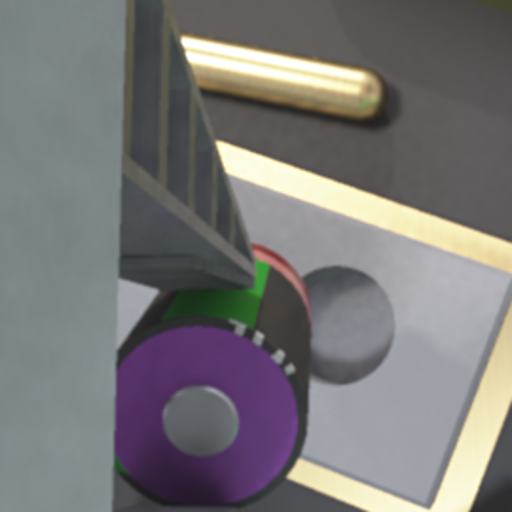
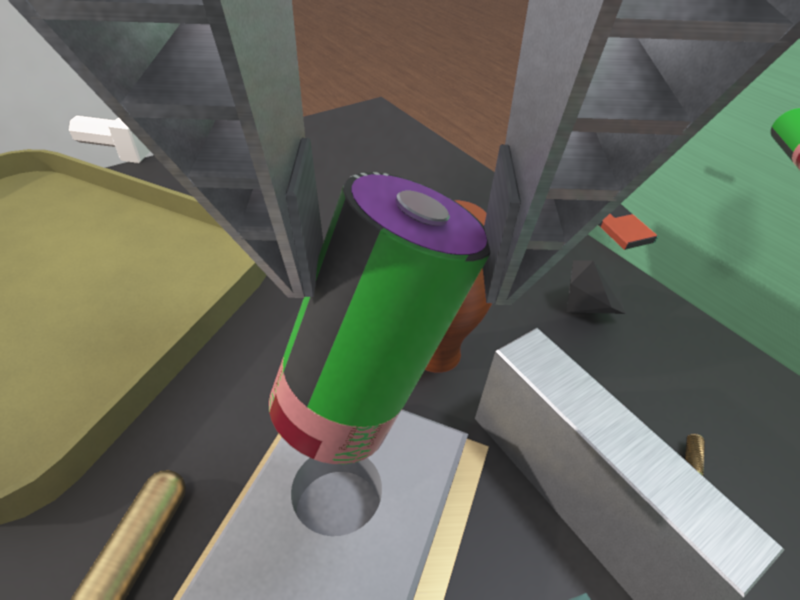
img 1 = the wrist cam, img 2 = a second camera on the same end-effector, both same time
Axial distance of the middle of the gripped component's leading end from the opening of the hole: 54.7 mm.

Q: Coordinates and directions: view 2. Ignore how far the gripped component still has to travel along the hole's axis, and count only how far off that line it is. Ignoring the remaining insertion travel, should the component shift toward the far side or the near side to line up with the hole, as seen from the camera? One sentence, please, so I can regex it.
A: It should shift toward the far side.
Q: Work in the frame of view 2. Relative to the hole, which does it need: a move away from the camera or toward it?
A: away
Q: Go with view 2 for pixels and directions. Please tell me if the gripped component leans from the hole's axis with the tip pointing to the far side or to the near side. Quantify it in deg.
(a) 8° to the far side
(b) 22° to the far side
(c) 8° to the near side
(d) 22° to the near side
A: c
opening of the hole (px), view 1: [335, 325]
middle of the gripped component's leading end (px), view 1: [236, 315]
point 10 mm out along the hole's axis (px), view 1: [327, 323]
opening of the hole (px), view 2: [336, 489]
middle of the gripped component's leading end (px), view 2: [329, 412]
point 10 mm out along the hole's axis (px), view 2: [335, 474]
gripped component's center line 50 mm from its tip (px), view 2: [421, 211]
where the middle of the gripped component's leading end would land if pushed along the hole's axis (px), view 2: [337, 514]
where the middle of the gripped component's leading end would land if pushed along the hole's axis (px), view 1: [303, 330]
